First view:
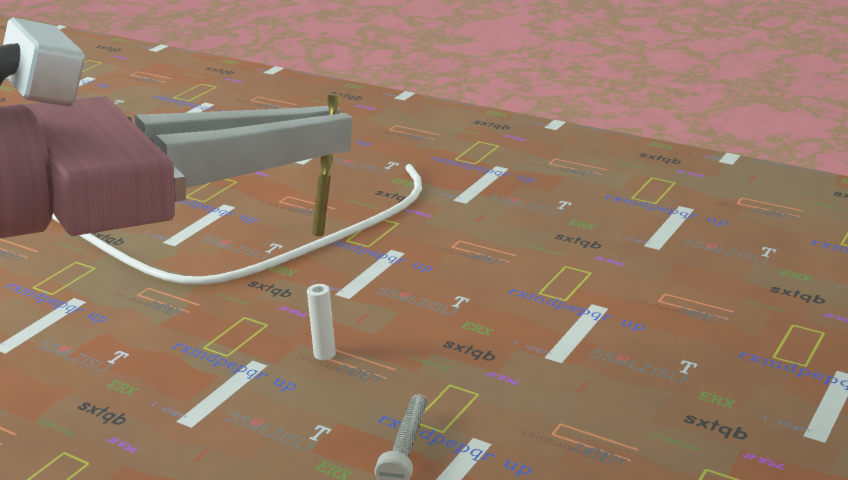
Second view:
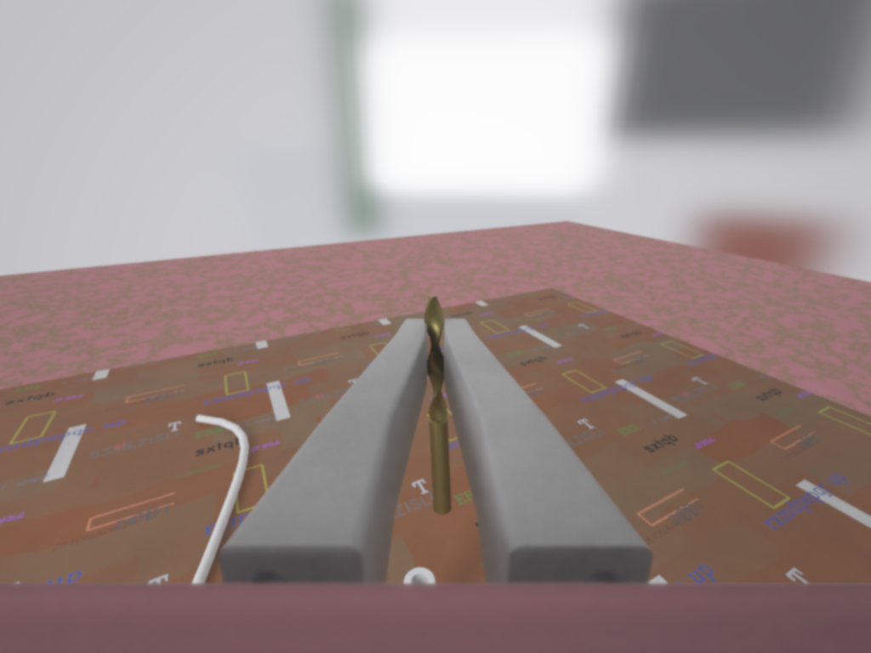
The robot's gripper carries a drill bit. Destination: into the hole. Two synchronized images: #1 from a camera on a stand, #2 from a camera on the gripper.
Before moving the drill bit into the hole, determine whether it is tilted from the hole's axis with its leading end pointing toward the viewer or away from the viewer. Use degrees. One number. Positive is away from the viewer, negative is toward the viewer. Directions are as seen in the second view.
-14
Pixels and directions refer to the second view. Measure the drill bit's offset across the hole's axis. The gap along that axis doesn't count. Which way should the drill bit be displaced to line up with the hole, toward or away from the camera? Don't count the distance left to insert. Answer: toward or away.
away
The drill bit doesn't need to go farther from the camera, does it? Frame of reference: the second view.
Yes, it does.
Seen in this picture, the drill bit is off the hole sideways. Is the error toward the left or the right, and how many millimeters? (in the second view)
Toward the right, 9.3 mm
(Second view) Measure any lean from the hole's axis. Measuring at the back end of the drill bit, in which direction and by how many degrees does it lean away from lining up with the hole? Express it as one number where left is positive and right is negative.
+2°
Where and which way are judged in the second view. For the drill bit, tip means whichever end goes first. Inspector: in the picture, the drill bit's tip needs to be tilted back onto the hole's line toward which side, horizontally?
Left
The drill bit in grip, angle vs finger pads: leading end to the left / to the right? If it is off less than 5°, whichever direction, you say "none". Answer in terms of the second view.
none
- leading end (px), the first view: (317, 234)
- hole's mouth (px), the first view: (318, 289)
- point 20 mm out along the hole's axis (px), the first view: (315, 260)
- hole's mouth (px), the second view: (419, 581)
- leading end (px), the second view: (442, 510)
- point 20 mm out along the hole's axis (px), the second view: (418, 548)
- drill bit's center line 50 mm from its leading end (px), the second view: (436, 384)
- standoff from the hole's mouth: 0.0415 m
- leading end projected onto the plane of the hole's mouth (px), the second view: (441, 583)
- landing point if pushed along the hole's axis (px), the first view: (323, 296)
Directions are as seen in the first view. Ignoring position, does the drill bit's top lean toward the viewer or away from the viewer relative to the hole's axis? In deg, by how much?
away, 8°
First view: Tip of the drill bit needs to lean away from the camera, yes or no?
Yes
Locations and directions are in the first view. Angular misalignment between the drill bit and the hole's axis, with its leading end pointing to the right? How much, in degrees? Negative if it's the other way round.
-12
